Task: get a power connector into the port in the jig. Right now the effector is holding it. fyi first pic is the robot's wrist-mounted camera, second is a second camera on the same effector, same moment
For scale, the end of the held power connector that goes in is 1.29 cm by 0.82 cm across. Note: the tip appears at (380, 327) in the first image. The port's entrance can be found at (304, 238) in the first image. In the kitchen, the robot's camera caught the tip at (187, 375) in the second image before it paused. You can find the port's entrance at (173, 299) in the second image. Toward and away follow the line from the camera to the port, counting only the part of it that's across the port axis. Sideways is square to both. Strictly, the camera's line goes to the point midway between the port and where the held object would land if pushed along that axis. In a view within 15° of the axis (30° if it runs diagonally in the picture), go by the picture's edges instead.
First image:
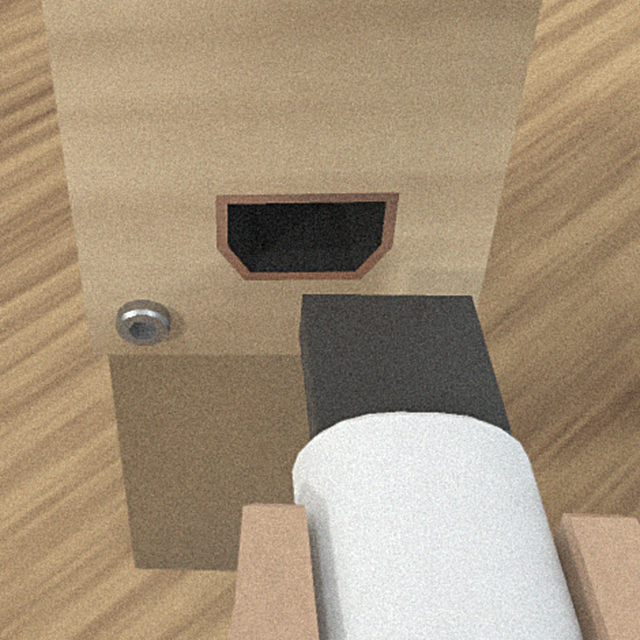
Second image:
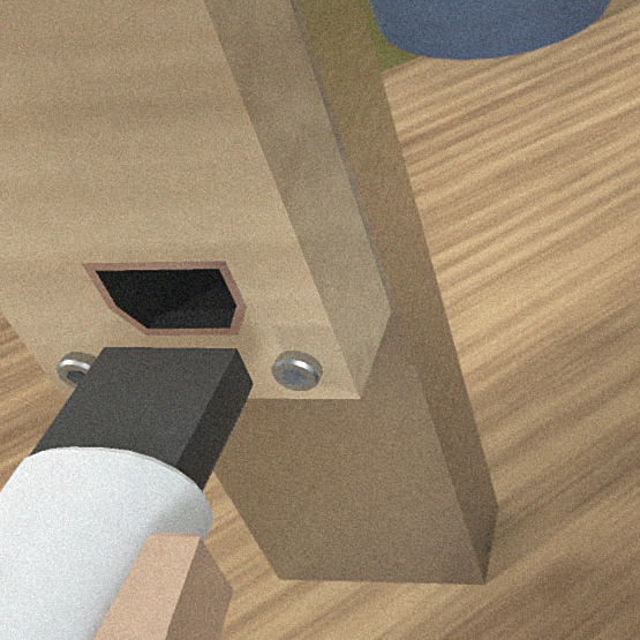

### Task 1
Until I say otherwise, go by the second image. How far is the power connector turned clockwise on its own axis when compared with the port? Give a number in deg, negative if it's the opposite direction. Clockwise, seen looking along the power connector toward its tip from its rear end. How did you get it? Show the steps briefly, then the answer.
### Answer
Across its tip, its midline runs from (123, 374) to (251, 375)
Matched to the port, that would run from (123, 375) to (251, 374)
So it's rolled about 1° clockwise
Answer: 1
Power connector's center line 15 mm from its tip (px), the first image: (412, 496)
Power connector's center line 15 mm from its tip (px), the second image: (105, 518)
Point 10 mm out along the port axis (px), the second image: (124, 374)
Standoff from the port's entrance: 9.0 mm
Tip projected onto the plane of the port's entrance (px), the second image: (225, 307)
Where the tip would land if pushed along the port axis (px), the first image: (365, 247)

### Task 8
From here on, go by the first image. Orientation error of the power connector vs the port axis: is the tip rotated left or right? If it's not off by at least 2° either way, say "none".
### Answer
none
